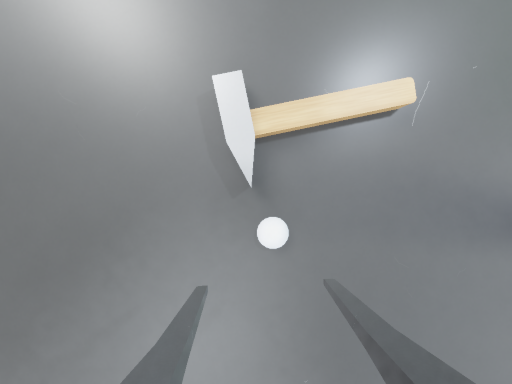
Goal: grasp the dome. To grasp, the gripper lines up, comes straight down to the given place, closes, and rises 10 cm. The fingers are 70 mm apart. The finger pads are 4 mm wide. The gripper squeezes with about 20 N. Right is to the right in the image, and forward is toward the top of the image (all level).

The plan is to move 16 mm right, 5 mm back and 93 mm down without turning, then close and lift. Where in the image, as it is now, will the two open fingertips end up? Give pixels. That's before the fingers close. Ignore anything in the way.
(239, 246) and (307, 243)

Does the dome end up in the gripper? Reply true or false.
false

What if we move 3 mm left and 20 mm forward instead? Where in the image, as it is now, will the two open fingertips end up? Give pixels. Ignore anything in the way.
(202, 255) and (319, 249)

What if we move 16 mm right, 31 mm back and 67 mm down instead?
(238, 283) and (315, 279)
